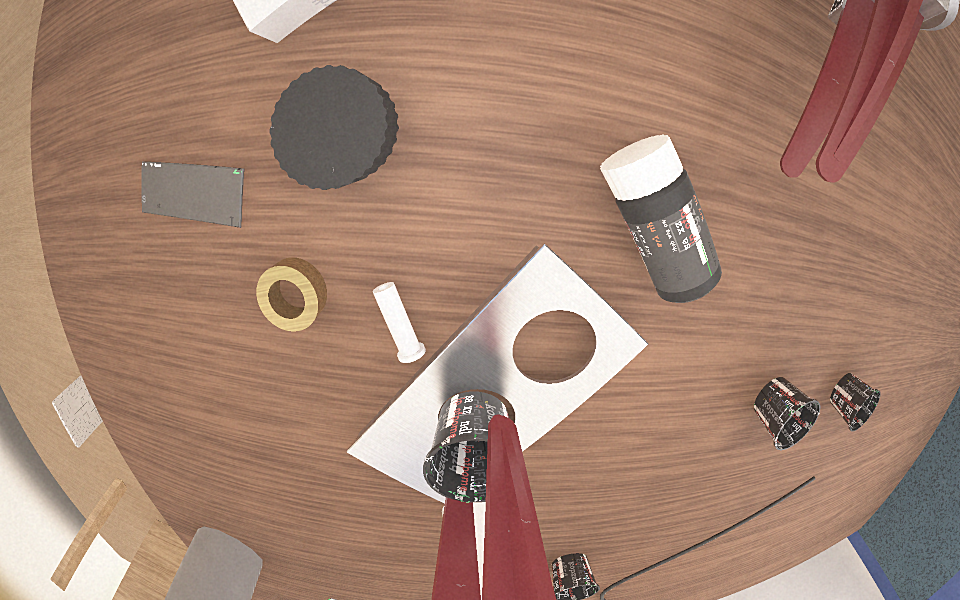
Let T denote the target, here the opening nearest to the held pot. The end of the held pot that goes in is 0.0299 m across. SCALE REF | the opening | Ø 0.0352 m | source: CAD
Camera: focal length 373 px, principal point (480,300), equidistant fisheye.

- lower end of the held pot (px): (473,418)
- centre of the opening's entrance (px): (476,419)
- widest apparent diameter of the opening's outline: 77 px
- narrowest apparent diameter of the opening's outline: 56 px
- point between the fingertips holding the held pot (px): (479,452)
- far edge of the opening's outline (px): (477,446)
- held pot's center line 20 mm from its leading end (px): (474,450)
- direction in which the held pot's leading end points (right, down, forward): [-0.02, -0.40, 0.92]
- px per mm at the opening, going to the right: 2.2
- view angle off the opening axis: 42 degrees
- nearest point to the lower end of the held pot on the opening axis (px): (477,424)
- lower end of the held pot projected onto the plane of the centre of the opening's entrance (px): (473,413)
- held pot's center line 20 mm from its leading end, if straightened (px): (474,450)
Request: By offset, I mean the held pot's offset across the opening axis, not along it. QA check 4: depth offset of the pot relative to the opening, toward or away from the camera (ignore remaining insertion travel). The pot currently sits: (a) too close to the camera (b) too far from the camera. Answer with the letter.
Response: a
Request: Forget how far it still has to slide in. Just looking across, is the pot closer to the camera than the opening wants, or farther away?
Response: closer
